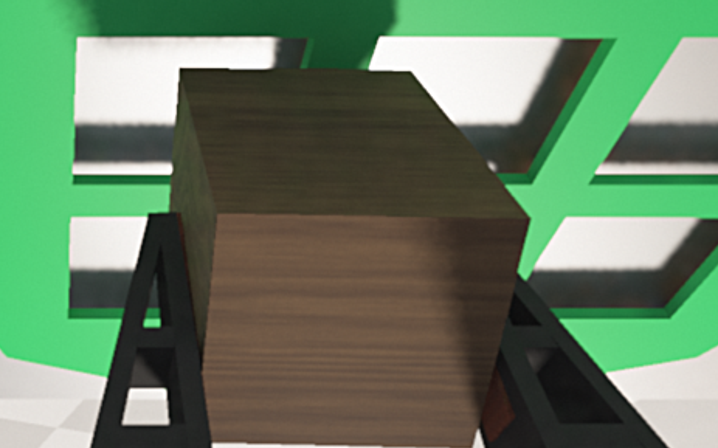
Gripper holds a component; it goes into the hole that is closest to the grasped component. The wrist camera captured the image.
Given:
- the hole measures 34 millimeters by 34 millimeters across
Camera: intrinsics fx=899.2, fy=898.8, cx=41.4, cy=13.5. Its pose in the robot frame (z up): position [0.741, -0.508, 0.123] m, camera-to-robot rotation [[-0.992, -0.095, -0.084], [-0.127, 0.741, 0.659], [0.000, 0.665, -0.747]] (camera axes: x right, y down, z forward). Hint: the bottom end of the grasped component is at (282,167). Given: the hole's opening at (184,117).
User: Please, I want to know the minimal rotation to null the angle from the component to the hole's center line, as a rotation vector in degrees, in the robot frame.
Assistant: [-19, -4, 0]
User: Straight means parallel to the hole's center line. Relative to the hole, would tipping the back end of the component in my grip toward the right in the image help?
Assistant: No
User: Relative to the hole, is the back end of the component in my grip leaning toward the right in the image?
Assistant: Yes
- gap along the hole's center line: 9.3 mm
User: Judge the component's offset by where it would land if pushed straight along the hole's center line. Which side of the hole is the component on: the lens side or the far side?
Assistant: the far side
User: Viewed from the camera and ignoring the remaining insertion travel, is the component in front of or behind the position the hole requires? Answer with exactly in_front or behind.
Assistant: behind
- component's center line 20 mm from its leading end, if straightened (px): (312,287)
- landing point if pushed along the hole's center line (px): (270,120)
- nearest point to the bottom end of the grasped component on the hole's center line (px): (191,164)
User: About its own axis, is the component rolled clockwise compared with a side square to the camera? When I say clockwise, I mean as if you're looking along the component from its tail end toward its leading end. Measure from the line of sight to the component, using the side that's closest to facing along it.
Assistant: yes
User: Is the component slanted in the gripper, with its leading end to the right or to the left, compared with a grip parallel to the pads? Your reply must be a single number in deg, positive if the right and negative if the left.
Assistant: 1.4
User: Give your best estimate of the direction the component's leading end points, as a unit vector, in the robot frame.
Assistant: [-0.07, 0.32, -0.94]
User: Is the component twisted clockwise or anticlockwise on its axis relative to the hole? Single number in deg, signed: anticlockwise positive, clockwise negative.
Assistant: 0.0
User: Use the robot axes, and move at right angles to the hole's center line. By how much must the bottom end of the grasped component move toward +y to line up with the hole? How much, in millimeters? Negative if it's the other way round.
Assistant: 1.1
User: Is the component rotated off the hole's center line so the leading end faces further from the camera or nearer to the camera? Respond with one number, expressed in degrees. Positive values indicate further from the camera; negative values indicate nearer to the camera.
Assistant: 18.8
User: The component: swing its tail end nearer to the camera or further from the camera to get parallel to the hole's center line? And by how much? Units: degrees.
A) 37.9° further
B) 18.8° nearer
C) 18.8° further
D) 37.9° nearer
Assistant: C
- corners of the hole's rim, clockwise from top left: (77,37), (315,37), (274,185), (72,185)
